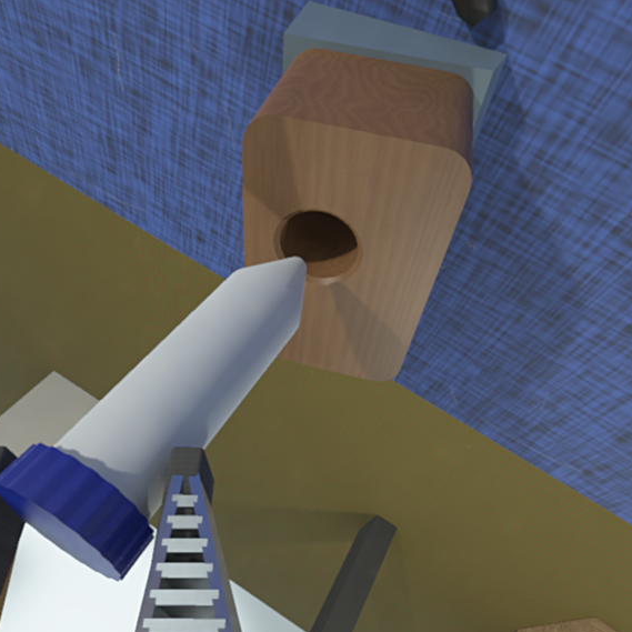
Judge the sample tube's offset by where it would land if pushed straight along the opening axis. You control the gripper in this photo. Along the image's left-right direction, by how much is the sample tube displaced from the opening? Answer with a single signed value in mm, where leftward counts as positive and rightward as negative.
+4.7 mm
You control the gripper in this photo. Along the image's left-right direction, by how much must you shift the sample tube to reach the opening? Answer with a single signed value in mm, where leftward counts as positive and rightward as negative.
-4.7 mm
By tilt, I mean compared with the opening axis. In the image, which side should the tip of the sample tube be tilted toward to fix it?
Left
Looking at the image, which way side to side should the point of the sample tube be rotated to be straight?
Left
